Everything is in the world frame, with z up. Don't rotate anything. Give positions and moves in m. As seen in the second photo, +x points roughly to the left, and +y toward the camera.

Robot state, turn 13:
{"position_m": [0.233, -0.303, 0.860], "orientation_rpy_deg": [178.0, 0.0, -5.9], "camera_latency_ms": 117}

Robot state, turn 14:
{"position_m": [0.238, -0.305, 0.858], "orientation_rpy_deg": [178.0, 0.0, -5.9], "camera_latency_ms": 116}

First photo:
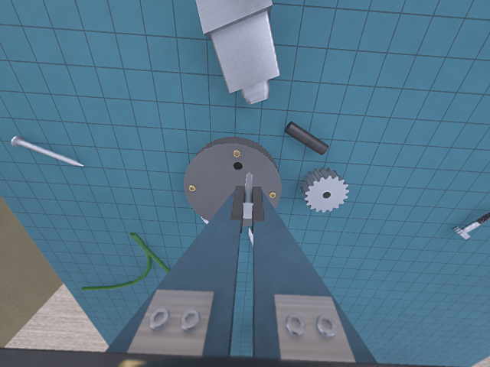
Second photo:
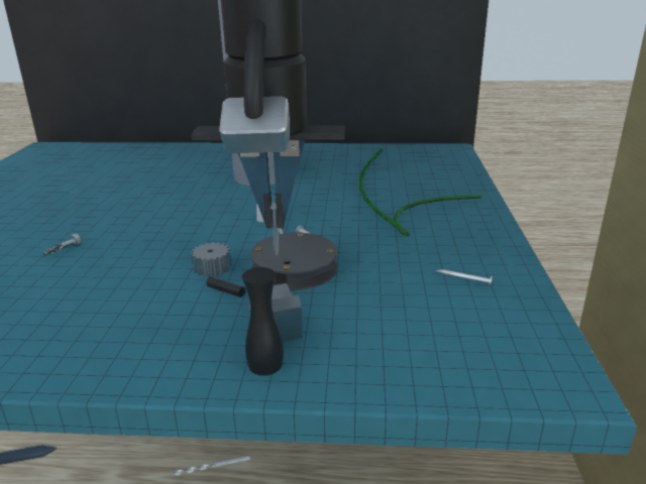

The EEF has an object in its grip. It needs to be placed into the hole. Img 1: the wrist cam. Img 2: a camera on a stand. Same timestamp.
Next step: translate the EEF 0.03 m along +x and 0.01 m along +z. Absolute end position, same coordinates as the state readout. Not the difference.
[0.268, -0.305, 0.868]
